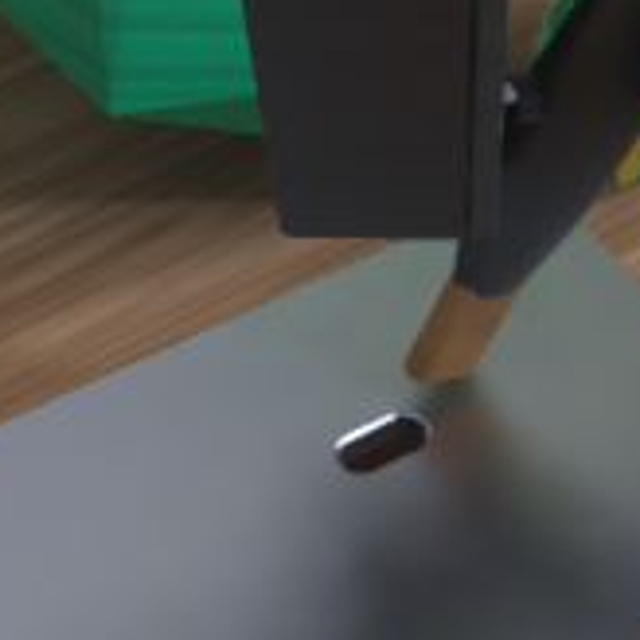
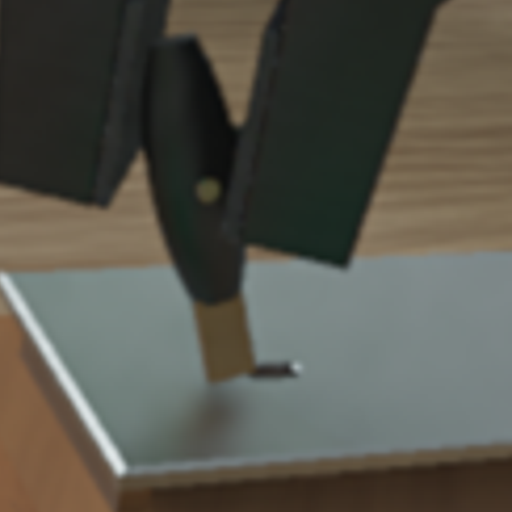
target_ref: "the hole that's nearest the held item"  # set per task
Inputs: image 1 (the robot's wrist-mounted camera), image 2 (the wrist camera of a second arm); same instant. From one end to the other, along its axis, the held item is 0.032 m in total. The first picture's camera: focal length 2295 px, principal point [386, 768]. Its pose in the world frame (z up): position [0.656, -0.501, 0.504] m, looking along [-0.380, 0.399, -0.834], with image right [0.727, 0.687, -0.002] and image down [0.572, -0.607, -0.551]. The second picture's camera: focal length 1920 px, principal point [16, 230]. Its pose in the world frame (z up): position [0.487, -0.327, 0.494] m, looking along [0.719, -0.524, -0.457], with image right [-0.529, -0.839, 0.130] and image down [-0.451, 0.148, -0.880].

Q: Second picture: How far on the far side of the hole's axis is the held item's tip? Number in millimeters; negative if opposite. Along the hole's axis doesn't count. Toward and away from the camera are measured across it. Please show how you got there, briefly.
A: The second picture: tip at [231, 374], hole at [270, 370]
The first picture: tip at [439, 366], hole at [382, 443]
Let g be the gap along the axis, d the offset away from the second picture's camera, and s the offset to the right in the second picture
s ≈ -3.4 mm
In the second picture it looks -1.2 mm out along the axis: 0.87 g + 0.5 d + 0.01 s = -1.2
In the first picture it looks 4.3 mm out along the axis: 0.66 g - 0.75 d - 0.02 s = 4.3
Solving: g = 1.3 mm, d = -4.5 mm
Answer: -4.5
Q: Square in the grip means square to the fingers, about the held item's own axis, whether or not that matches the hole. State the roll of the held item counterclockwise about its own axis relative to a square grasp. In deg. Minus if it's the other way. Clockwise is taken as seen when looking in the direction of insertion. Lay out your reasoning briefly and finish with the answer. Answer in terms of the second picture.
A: Across its tip, its midline runs from [206, 382] to [256, 366]
Square in the fingers, that would run from [204, 375] to [258, 373]
So it's rolled about 32° counterclockwise
Answer: +32
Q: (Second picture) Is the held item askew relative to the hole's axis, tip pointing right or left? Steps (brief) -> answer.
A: Tip at [231, 374]
30 mm back along its center line: [174, 60]
If it were straight, that would be at [296, 68]
The difference has a component of 121.9 px left
At about 11.97 px/mm, that's 121.9 / 11.97 = 10.2 mm
Its back end leans asin(10.2 / 30) = 20° that way, so its tip points right
Answer: Right
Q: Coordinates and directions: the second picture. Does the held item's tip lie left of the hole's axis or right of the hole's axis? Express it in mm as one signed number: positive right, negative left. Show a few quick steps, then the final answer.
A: Tip at [231, 374], hole at [270, 370]
Gap along the axis ≈ 1.3 mm
Pushed straight in, it lands at [228, 386]
Its miss has a component of 37.5 px left
Scale that way ≈ 11.04 px/mm
Offset = 37.5 / 11.04 = 3.4 mm
Answer: -3.4
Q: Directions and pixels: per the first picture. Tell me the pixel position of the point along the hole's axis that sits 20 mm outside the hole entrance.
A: [381, 173]
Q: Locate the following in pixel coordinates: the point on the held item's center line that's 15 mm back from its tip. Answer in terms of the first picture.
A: [541, 183]
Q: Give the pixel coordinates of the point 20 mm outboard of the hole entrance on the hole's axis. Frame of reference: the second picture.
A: [314, 176]
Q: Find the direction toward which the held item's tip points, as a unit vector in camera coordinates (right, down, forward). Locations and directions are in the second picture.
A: [0.20, 0.91, 0.35]
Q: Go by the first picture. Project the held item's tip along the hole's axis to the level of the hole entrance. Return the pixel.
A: [438, 382]
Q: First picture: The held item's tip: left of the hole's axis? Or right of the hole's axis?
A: Right
